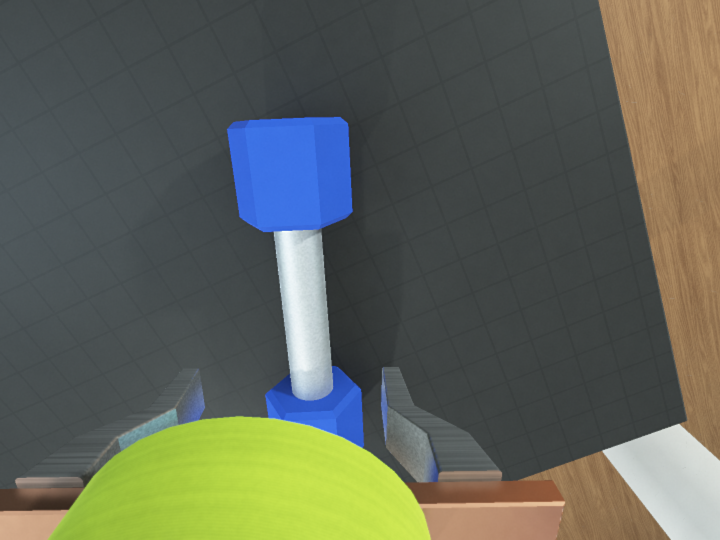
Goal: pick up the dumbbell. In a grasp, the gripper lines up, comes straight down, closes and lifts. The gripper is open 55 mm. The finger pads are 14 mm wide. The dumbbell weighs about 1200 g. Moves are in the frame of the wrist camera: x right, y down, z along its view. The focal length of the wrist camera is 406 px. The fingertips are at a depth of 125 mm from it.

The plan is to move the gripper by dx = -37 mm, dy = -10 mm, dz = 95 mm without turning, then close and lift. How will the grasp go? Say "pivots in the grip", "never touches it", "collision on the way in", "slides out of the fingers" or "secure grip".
collision on the way in
